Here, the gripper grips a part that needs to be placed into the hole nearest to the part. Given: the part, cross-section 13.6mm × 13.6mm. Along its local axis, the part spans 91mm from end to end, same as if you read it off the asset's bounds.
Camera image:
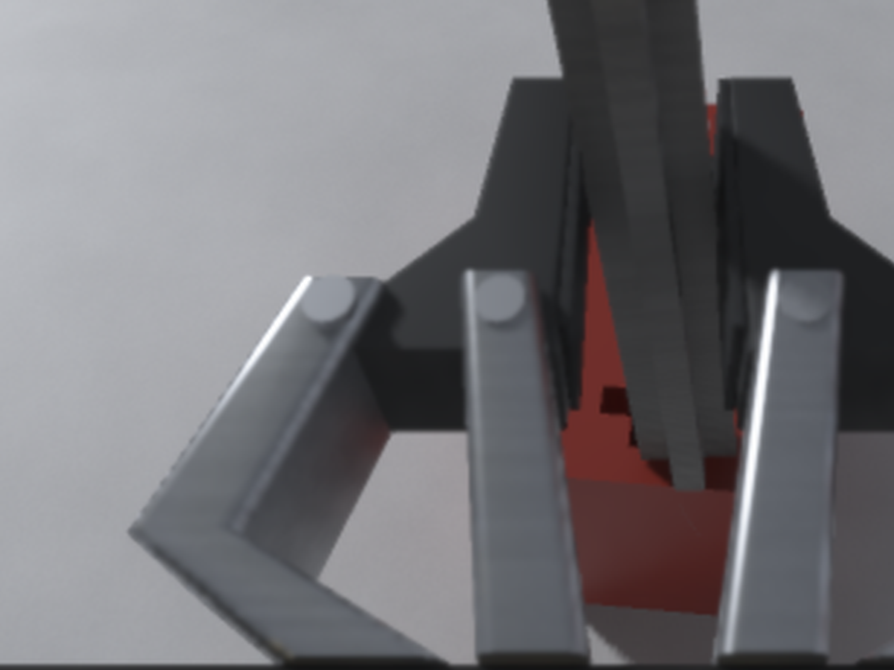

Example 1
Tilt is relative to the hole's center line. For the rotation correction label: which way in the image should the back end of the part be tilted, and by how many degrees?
Right, 6°

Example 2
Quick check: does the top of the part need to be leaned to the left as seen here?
No.

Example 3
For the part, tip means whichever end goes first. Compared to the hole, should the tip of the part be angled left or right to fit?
Left.

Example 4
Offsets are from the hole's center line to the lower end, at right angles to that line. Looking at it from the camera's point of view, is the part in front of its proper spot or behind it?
front

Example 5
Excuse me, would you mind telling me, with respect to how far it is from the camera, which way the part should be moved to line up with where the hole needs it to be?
Farther from the camera

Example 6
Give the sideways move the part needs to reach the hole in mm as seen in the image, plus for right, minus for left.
-6.2 mm

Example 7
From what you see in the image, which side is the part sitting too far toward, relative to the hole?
The right

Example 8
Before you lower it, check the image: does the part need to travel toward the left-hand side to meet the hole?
Yes

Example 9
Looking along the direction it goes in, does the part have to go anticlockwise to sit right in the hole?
No

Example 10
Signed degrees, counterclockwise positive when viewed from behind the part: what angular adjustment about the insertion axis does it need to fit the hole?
-5

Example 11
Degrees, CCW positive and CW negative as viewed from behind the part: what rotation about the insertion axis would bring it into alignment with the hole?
-5°
